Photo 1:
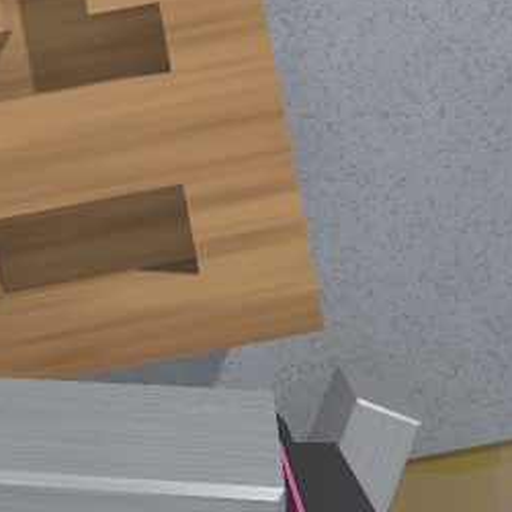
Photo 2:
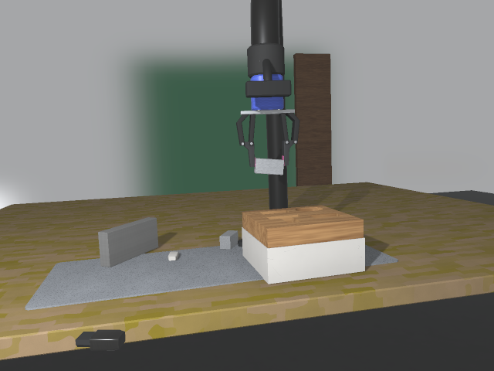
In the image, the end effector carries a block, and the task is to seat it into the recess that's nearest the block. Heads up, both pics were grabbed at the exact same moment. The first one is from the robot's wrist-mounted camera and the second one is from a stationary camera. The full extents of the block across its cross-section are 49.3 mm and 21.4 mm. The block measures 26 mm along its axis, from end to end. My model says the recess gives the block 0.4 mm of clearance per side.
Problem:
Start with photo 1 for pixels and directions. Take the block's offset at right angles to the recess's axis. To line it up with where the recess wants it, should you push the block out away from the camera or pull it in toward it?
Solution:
Pull in
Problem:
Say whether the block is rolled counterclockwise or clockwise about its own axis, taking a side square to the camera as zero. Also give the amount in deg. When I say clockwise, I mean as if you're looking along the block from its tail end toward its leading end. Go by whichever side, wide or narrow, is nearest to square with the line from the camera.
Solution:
14° counterclockwise
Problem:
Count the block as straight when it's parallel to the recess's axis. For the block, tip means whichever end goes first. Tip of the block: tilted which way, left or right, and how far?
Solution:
6° to the right
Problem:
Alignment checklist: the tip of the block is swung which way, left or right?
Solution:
right
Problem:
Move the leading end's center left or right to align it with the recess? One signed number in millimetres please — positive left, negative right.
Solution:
10.0
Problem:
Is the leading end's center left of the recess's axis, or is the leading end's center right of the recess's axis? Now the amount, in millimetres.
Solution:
10.0 mm right
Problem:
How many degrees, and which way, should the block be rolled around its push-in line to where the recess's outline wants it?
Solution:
11° counterclockwise.
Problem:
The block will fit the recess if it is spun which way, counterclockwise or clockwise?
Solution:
counterclockwise
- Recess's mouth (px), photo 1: (88, 248)
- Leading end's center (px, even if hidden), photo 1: (112, 448)
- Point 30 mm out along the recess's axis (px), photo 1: (78, 291)
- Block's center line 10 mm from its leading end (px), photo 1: (103, 486)
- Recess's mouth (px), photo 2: (274, 212)
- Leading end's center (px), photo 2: (268, 173)
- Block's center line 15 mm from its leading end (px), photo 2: (268, 165)
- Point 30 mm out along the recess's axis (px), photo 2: (274, 195)
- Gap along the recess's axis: 67.1 mm
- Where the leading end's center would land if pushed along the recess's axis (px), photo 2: (269, 211)
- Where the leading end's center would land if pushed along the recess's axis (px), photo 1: (123, 297)
